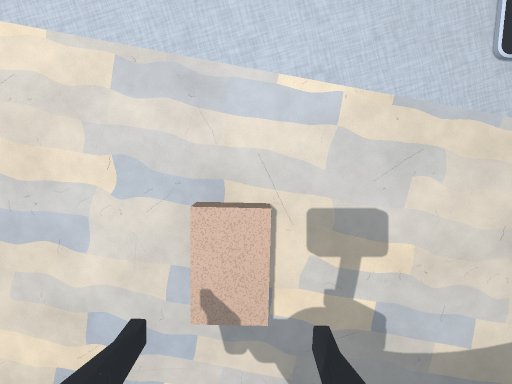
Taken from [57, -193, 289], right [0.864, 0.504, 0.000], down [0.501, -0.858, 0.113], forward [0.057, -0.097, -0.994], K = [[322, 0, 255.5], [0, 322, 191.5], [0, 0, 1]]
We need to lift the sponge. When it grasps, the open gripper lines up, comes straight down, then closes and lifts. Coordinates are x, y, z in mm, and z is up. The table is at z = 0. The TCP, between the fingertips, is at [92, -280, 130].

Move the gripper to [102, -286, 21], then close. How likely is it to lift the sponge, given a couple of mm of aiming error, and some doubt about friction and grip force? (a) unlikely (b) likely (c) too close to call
a
